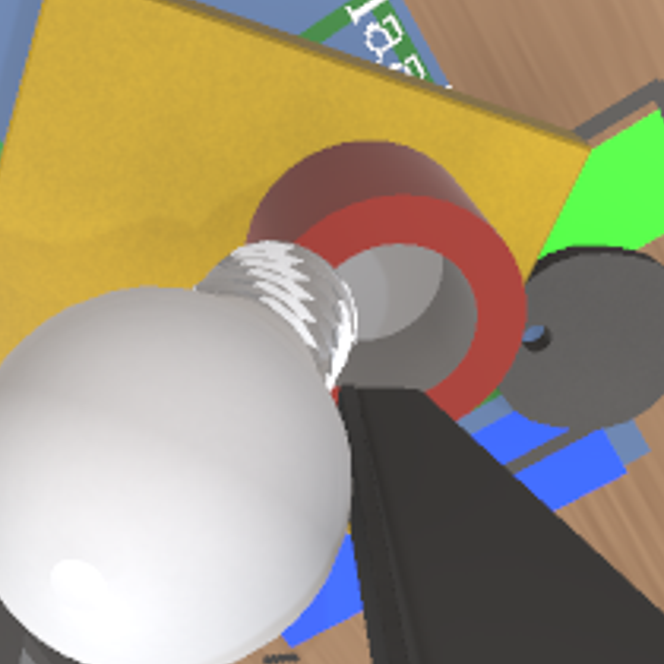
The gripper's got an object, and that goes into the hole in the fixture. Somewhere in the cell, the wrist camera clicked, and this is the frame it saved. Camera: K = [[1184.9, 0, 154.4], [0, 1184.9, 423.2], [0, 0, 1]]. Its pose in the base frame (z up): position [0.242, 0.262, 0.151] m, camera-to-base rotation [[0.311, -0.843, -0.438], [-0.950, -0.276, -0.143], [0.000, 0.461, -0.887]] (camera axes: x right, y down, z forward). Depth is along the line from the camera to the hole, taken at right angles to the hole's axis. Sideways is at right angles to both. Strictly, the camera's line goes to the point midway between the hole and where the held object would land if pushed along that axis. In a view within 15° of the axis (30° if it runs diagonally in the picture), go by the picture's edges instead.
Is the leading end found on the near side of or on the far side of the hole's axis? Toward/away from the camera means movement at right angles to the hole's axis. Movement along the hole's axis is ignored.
Near side
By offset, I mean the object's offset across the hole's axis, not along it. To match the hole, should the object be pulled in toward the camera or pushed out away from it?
Pushed out
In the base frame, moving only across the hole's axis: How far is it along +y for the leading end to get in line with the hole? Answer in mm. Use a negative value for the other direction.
-13.1
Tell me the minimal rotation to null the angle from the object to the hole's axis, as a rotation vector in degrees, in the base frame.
[20, 7, 0]
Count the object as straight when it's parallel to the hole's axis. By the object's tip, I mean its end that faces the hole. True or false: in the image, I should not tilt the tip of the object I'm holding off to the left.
False
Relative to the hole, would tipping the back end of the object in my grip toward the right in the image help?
Yes
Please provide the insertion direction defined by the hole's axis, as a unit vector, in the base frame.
[0.00, 0.00, -1.00]
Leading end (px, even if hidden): x=278, y=314
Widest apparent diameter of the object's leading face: 148 px
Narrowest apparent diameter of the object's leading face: 133 px
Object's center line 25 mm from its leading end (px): x=201, y=419
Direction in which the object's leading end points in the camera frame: [0.35, -0.44, 0.83]
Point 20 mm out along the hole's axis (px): x=429, y=407
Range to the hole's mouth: 13.1 cm
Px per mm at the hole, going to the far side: 8.4
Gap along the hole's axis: 4.6 mm
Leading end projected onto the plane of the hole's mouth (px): x=274, y=298
